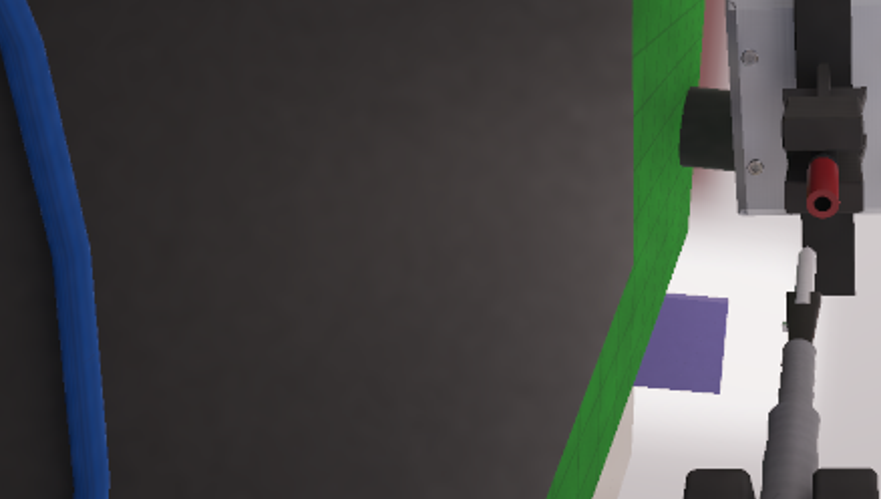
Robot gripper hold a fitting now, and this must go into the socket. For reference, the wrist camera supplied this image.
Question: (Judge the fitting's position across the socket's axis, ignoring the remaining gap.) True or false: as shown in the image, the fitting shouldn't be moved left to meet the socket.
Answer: True
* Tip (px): (807, 251)
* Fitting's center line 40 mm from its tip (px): (792, 434)
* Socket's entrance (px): (822, 204)
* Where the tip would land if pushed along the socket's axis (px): (808, 217)
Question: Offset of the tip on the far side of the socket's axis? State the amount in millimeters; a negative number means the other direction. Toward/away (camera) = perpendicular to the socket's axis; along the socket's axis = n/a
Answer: +4
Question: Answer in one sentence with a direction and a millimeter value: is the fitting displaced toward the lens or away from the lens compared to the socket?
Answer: It is displaced 4 mm away from the lens.
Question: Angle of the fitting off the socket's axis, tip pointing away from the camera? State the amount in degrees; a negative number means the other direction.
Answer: -2.4
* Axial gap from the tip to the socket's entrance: 12 mm
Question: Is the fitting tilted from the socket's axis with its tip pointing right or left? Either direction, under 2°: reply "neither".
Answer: neither
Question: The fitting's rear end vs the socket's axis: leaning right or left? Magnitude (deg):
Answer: Left, 1.3°
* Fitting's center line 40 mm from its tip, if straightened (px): (799, 426)
